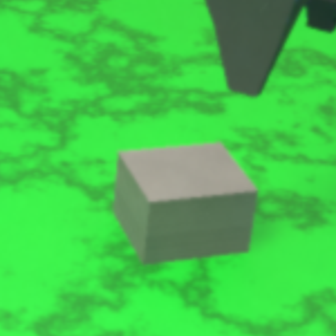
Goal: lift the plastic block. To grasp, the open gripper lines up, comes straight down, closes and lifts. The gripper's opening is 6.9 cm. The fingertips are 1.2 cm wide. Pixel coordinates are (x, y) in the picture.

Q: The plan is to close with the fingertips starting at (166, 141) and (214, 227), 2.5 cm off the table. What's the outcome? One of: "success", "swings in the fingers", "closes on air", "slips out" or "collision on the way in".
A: success
